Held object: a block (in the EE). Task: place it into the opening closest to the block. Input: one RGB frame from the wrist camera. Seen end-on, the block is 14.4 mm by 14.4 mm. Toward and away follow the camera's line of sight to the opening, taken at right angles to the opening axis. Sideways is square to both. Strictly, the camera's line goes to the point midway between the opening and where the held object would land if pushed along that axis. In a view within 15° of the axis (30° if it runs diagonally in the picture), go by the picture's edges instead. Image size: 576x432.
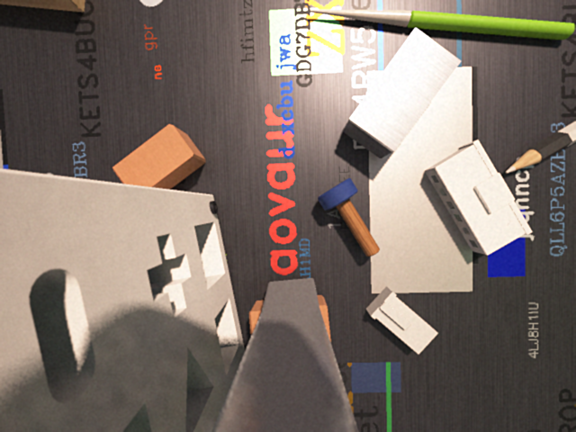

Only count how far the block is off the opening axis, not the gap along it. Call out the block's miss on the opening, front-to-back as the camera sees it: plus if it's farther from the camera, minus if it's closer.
+7.0 mm

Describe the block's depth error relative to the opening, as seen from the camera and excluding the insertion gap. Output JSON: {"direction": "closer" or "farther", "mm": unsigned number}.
{"direction": "farther", "mm": 7.0}

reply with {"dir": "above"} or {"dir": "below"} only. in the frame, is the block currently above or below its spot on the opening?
{"dir": "above"}

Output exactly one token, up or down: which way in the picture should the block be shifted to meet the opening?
down

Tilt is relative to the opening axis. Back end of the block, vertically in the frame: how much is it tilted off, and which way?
5°, down

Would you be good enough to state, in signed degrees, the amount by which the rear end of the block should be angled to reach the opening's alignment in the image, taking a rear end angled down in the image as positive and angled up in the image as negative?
-5°

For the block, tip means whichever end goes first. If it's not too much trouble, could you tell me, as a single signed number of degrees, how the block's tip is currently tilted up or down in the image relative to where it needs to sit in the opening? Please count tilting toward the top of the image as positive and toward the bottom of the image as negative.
+5°
